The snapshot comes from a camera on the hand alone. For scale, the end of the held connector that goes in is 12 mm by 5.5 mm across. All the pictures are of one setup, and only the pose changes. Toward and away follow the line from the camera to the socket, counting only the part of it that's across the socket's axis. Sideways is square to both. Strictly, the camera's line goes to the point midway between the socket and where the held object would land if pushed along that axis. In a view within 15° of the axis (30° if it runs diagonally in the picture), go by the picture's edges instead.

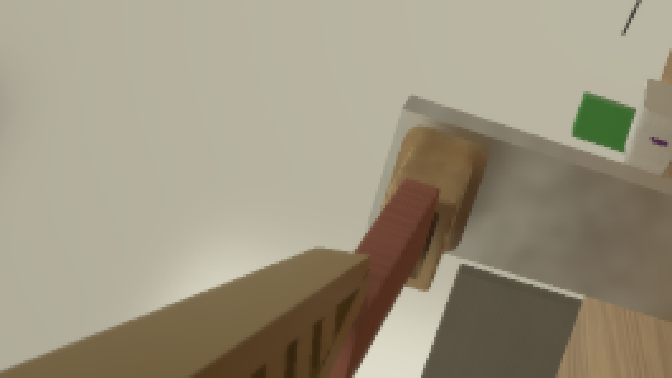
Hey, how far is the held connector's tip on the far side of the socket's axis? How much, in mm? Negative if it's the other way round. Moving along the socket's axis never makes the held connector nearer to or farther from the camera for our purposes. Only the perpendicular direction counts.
-6
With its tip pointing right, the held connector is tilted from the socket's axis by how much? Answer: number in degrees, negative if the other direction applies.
4
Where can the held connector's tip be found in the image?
[414, 215]
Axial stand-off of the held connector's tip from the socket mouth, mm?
2 mm

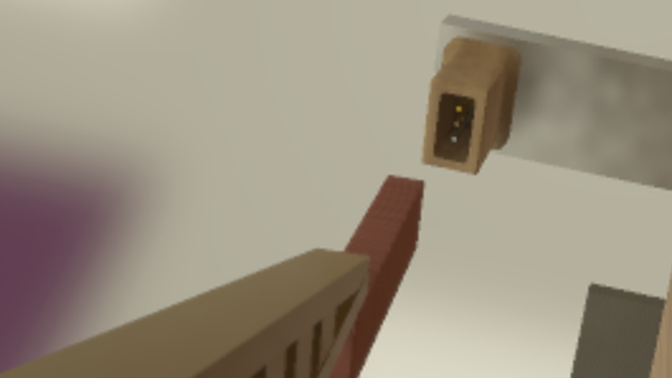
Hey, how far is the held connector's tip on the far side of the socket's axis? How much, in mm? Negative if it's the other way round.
3
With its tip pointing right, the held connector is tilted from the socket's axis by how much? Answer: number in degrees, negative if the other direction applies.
-4
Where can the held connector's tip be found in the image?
[402, 211]
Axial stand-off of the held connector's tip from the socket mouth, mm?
22 mm

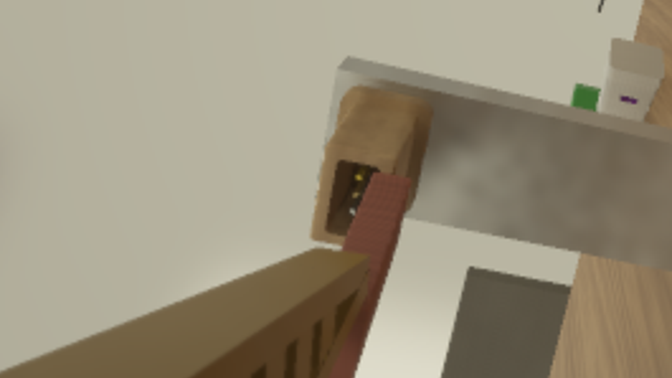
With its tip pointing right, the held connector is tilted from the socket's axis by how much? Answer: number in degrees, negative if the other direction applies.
-3
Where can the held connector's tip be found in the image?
[386, 208]
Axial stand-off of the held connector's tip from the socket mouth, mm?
0 mm
